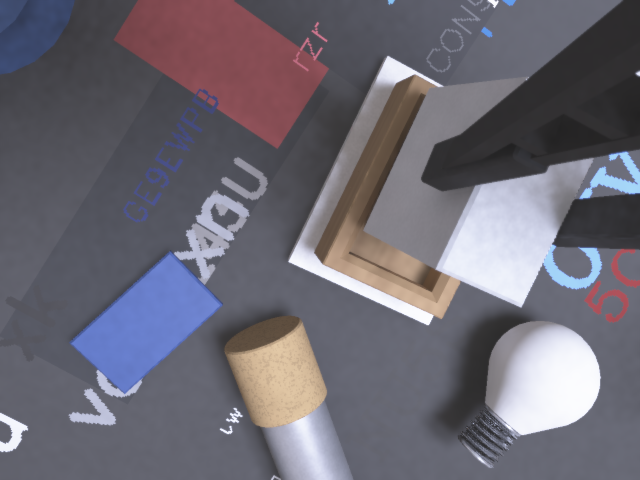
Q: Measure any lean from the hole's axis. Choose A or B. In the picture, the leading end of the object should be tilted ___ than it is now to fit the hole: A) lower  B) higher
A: A
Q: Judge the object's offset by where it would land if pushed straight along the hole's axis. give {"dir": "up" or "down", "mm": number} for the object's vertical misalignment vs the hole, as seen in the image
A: {"dir": "up", "mm": 6.3}
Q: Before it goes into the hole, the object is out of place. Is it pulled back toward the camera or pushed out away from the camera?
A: Pulled back
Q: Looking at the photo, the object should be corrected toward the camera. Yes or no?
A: No
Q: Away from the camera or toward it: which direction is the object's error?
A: Toward the camera.
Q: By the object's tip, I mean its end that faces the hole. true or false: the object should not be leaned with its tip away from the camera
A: false
